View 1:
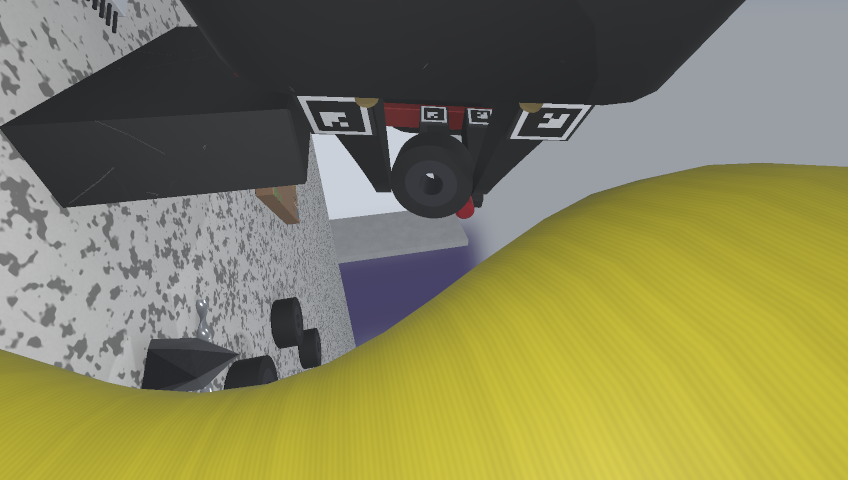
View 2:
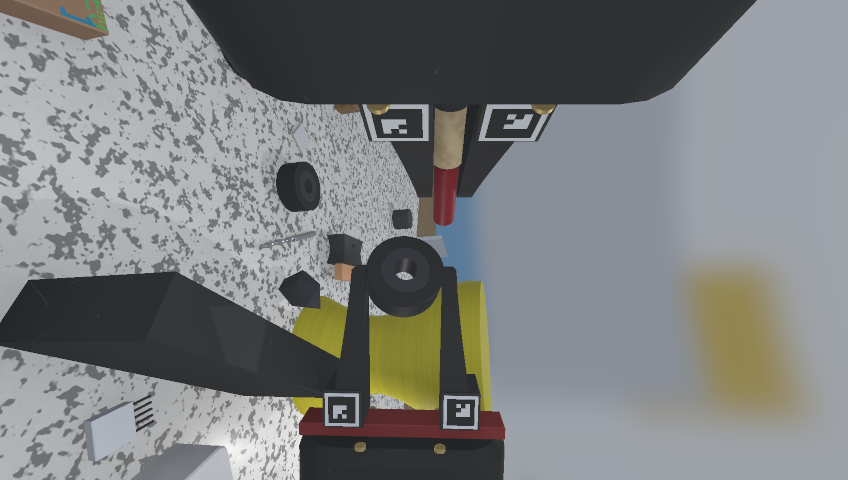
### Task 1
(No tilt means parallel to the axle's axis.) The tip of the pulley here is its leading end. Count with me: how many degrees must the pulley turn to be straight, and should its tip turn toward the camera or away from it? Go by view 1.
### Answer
3 degrees, away from the camera.

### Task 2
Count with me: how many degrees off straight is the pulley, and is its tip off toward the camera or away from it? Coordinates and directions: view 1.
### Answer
3 degrees, toward the camera.

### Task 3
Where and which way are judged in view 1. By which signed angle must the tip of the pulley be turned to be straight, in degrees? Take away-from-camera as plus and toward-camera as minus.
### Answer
+3°

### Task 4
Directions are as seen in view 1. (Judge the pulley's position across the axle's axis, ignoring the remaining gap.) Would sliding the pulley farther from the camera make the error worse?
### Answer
No

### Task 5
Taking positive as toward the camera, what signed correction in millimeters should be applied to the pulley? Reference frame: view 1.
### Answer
-26.7 mm

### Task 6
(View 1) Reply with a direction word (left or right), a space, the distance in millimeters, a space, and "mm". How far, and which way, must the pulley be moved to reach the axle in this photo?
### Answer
right 10.5 mm

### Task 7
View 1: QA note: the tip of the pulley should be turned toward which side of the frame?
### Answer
Left

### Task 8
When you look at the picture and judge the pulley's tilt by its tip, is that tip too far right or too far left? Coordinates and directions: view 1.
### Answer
The tip is too far right.
